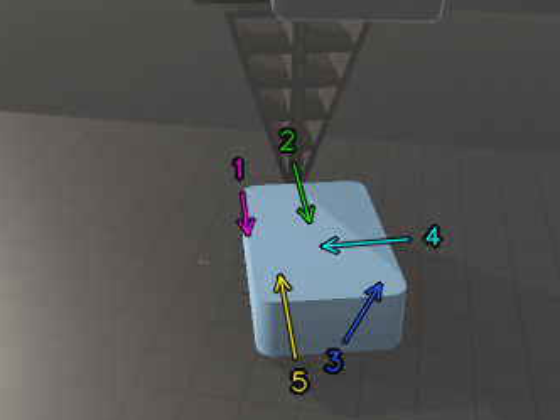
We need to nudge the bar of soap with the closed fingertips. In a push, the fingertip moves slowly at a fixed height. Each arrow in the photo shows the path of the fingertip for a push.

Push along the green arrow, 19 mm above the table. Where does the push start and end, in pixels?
From [293, 164] to [309, 221]

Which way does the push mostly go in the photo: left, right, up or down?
down

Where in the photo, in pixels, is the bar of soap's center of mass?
[315, 259]

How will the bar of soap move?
It slides along with almost no turn.
